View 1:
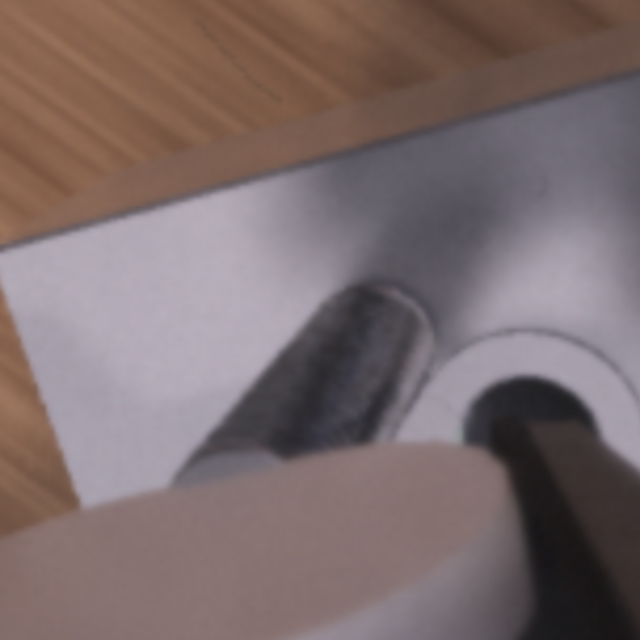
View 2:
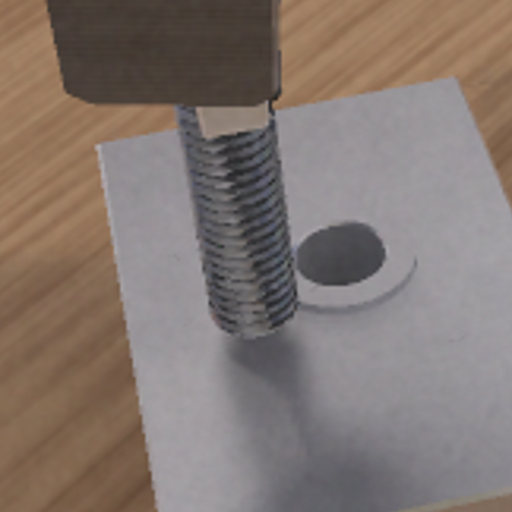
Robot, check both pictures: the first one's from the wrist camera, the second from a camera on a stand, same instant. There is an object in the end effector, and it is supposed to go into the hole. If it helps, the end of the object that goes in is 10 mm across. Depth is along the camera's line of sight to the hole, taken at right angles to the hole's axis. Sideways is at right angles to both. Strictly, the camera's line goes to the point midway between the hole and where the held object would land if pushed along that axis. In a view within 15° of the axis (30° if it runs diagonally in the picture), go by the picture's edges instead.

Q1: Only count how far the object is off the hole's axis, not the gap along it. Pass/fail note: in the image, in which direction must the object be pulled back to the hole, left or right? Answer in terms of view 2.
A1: Right
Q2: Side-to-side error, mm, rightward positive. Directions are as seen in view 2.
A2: -10.2 mm
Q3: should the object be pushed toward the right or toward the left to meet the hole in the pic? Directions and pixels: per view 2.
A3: toward the right
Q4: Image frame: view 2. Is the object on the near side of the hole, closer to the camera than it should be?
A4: Yes
